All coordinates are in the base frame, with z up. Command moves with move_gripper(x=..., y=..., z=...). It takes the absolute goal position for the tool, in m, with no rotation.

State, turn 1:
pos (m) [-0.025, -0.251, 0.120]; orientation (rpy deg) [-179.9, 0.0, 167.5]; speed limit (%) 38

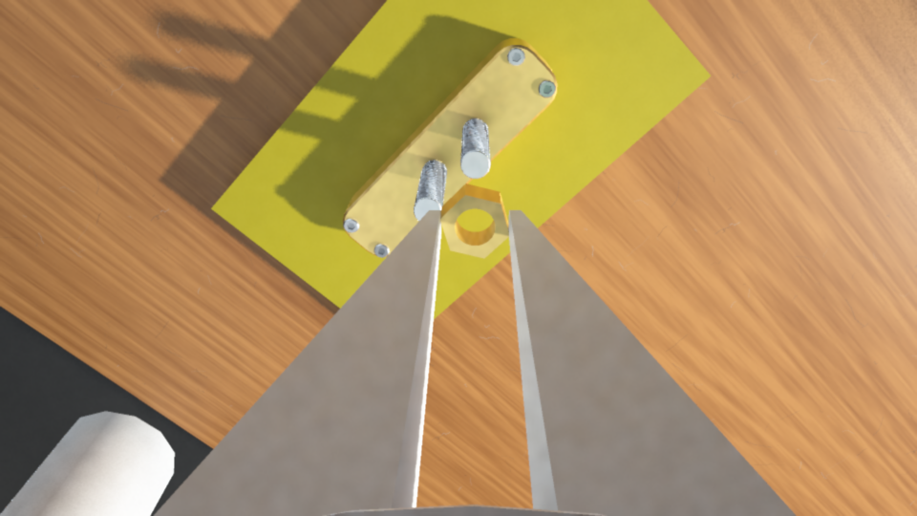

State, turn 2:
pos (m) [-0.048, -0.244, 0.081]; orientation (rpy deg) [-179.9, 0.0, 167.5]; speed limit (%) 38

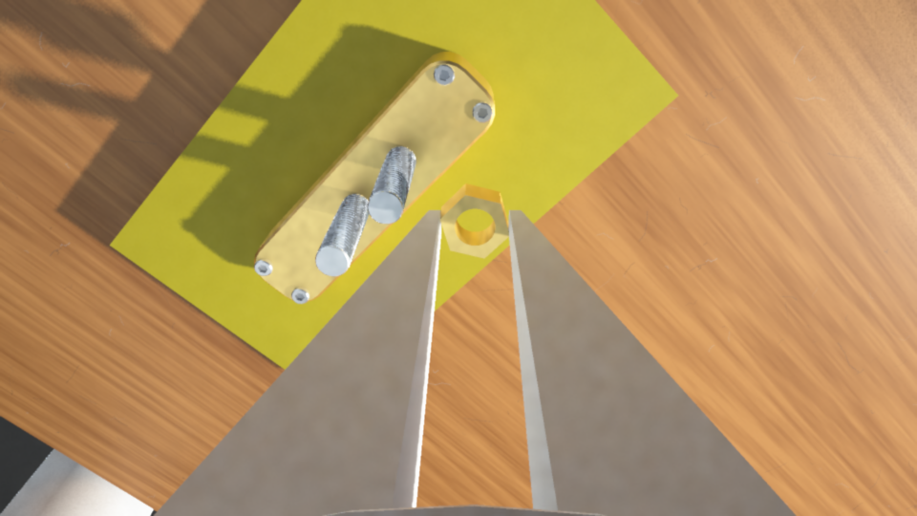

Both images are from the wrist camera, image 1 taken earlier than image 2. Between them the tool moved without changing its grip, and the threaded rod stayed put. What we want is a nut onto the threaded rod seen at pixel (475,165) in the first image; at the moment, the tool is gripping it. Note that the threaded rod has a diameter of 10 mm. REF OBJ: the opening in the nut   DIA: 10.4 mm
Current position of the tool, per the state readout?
[-0.048, -0.244, 0.081]

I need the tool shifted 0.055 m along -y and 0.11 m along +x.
move_gripper(x=0.062, y=-0.299, z=0.081)

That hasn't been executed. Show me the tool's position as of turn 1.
[-0.025, -0.251, 0.120]
